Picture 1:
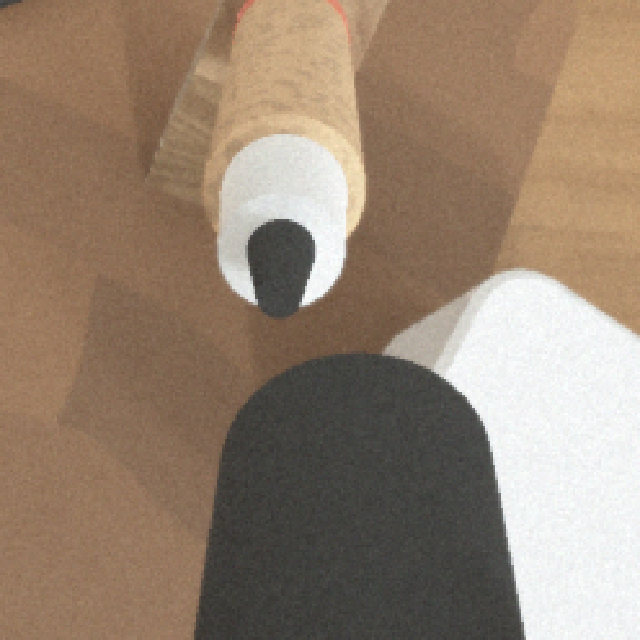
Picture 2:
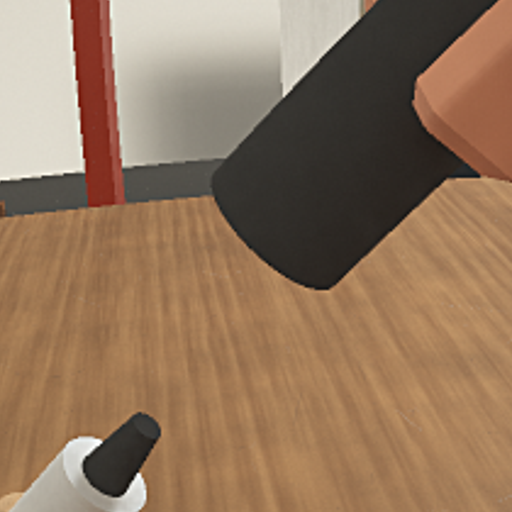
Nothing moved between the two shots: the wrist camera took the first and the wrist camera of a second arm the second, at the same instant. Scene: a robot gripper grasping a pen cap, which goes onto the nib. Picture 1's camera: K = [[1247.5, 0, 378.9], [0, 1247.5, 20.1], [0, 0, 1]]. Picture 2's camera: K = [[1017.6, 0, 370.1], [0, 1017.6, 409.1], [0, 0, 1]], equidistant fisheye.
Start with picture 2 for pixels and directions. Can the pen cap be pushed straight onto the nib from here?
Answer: Not yet. Tilt the pen cap's back end 3° to the left, pivoting on its leading end. Shift the pen cap 3 mm to the right and 5 mm nearer to the camera. Then guide it straight on.
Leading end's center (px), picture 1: (357, 469)
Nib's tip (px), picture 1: (279, 298)
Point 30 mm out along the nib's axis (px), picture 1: (268, 526)
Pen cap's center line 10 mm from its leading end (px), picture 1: (358, 582)
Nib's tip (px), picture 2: (147, 425)
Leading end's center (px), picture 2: (273, 229)
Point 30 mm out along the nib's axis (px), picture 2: (313, 234)
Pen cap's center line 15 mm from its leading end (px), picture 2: (371, 130)
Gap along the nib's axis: 26 mm
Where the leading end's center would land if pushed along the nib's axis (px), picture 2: (138, 389)
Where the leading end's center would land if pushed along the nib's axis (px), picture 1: (345, 286)
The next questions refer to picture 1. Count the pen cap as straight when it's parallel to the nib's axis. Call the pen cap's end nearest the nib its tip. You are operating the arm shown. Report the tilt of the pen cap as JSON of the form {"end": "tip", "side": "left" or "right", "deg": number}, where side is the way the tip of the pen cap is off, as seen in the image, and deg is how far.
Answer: {"end": "tip", "side": "right", "deg": 2}
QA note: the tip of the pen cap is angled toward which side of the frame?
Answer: Right
